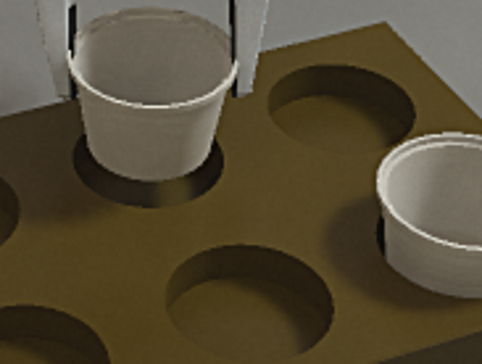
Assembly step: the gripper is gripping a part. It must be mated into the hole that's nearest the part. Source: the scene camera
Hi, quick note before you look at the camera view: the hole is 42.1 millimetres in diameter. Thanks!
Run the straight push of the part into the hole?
Yes. It's lined up and straight, so guide it straight in.
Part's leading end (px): (149, 140)
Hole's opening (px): (148, 158)
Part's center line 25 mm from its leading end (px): (152, 68)
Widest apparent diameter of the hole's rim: 151 px
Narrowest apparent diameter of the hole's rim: 96 px
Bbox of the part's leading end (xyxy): [87, 102, 210, 180]
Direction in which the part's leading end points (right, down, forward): [0.03, 0.80, 0.60]
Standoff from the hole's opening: 5.7 mm
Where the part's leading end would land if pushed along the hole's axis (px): (148, 156)
